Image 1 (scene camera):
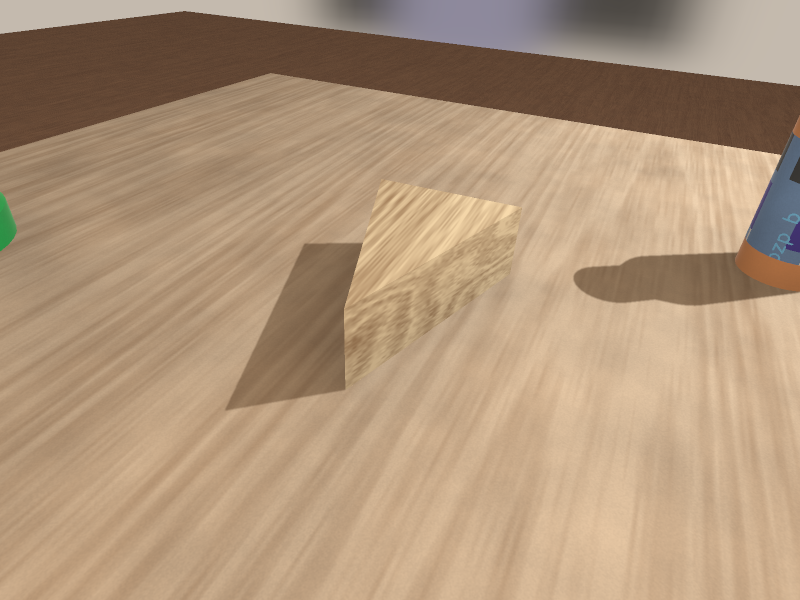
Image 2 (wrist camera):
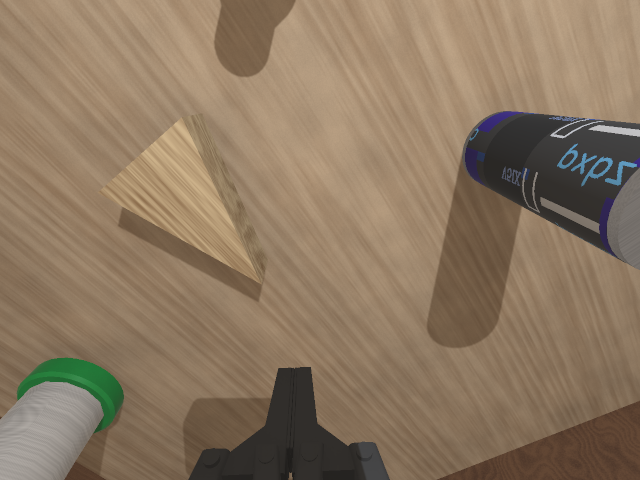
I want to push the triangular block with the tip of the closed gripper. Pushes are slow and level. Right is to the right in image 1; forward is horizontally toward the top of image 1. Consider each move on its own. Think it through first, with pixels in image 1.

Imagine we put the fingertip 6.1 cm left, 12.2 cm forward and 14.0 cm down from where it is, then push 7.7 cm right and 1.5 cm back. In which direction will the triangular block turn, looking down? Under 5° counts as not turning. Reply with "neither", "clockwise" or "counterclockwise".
Center of mass: [419, 258]
Path: [326, 231] to [469, 250]
Looking along the push, its line passes 2.9 cm left of the center of mass.
Pushing on the left turns it clockwise.
Answer: clockwise

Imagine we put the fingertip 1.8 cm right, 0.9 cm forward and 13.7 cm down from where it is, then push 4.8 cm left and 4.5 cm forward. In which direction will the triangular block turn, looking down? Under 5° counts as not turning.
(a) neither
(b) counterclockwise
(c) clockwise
Center of mass: [419, 258]
Path: [503, 372] to [379, 300]
Looking along the push, its line passes 3.4 cm left of the center of mass.
Pushing on the left turns it clockwise.
Answer: c

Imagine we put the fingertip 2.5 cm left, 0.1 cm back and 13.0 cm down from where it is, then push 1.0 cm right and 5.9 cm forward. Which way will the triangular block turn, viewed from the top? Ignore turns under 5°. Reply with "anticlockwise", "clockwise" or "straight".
Center of mass: [419, 258]
Path: [389, 372] to [414, 282]
Looking along the push, its line passes 0.1 cm right of the center of mass.
The fingertip meets that side 59° from head-on, so it slides along it, and the force ends up left of the center of mass.
That turns it clockwise.
Answer: clockwise
